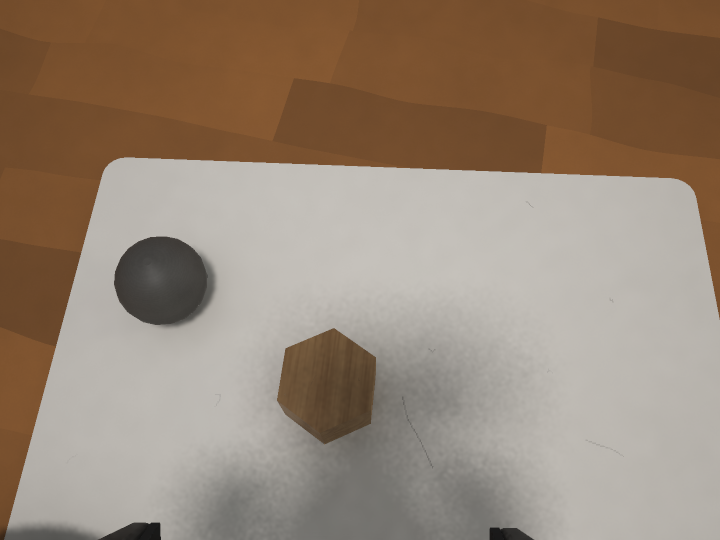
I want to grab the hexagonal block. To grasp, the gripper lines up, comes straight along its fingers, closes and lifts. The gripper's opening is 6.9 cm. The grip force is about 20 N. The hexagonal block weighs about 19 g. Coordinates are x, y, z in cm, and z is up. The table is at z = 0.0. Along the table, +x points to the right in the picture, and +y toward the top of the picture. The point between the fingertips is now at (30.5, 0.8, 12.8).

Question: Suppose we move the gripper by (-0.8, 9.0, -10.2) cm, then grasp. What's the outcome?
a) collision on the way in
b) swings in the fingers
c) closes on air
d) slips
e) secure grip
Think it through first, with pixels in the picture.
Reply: Open fingertips: (245, 310) and (410, 311)
Their height above the table: 2.6 cm
Way in: clear.
Between the pads: nothing. They close 0.4 cm to the side of it.
Answer: c
